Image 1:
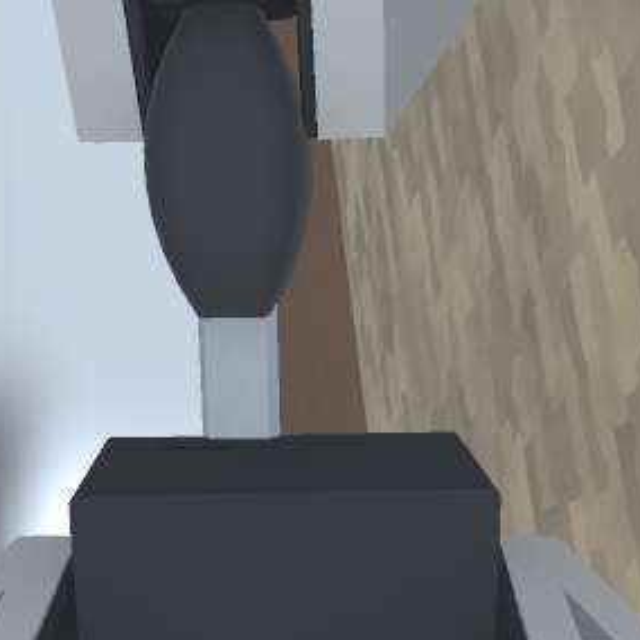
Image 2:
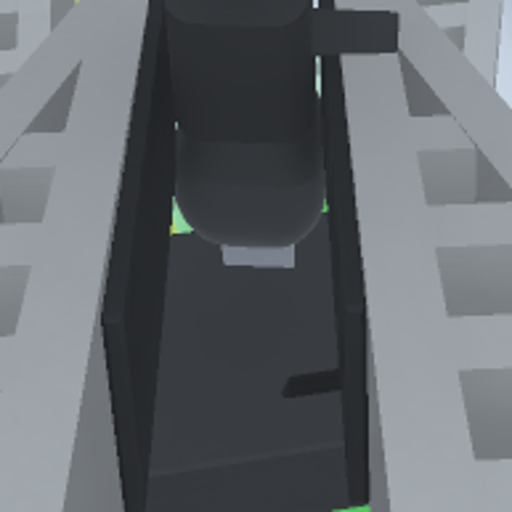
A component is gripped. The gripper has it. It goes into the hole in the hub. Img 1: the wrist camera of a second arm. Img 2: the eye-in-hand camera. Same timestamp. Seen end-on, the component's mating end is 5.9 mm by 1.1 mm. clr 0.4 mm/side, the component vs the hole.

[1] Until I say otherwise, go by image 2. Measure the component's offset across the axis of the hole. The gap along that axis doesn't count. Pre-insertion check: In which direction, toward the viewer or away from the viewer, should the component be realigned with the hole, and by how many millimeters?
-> Toward the viewer, 9.8 mm
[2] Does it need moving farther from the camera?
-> No.
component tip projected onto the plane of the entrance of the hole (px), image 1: (241, 476)
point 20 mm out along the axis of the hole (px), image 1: (190, 196)
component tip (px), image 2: (259, 260)
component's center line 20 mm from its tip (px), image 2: (251, 152)
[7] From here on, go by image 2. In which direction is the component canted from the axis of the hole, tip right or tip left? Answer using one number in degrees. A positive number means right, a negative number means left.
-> -1
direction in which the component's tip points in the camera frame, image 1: [0.02, 0.97, 0.23]
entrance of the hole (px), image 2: (321, 382)
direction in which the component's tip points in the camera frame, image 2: [0.01, 0.55, 0.84]
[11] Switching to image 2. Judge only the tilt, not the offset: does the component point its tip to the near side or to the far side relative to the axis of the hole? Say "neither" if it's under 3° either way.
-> far side
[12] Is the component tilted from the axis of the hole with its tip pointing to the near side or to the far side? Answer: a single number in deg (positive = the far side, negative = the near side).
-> 4
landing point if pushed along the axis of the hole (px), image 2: (261, 276)
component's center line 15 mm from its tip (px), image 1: (232, 227)
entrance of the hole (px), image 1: (200, 448)
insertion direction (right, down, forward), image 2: [0.03, 0.61, 0.79]
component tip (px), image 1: (240, 437)
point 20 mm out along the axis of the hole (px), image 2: (318, 270)
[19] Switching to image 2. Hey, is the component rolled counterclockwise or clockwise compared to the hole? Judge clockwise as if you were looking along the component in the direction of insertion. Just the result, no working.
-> clockwise
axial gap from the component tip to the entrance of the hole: 3.0 mm
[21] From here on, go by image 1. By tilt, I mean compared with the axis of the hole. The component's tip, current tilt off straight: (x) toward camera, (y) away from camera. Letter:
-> x
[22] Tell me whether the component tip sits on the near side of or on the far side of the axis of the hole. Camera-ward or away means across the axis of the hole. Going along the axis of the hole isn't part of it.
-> near side
